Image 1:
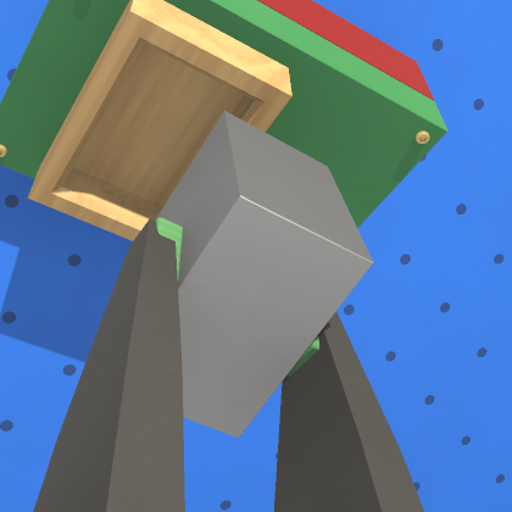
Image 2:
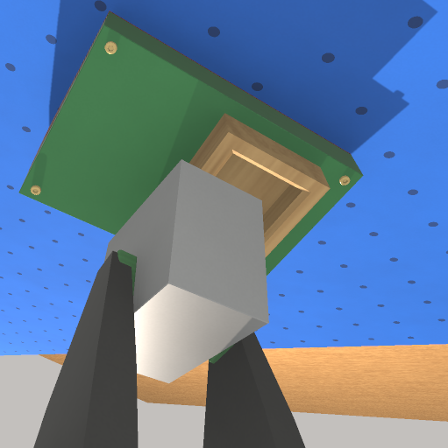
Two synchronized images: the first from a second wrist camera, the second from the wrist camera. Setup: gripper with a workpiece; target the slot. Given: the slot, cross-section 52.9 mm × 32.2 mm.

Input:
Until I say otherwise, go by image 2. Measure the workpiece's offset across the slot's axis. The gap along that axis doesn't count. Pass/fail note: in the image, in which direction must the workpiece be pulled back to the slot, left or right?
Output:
Right
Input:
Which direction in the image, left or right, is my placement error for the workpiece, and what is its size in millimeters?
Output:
Left, 18.1 mm
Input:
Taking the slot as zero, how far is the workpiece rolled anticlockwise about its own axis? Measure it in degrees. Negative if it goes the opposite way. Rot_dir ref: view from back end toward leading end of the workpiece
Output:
-1
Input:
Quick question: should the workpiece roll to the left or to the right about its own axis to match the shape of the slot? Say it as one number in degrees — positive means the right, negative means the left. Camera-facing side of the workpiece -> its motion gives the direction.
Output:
-1
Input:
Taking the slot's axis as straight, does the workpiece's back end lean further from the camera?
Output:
yes
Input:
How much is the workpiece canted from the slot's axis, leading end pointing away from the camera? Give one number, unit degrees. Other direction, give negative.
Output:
-11
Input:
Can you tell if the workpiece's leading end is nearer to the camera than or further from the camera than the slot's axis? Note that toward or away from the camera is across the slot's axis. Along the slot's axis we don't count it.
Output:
nearer
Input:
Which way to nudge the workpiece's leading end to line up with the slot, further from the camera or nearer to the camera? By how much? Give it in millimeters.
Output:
14.0 mm further
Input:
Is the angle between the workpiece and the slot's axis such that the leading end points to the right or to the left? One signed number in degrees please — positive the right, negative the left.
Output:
6
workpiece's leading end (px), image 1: [224, 217]
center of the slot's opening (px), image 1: [153, 149]
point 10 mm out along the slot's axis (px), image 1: [149, 171]
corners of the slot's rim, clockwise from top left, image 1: [143, 47], [254, 104], [161, 233], [60, 191]
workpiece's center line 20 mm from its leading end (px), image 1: [230, 259]
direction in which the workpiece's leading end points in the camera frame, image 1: [-0.10, -0.39, 0.91]
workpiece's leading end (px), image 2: [180, 222]
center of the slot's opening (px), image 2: [229, 224]
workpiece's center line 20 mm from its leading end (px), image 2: [175, 269]
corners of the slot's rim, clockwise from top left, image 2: [233, 156], [303, 193], [225, 280], [160, 251]
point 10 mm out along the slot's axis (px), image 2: [231, 240]
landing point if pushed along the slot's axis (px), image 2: [180, 199]
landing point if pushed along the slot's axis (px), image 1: [225, 184]
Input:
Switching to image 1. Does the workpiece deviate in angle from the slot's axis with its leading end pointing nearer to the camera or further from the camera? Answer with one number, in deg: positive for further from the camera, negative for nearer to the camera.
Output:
12
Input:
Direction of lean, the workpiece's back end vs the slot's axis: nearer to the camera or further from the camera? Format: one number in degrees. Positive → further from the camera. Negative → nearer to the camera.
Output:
-12
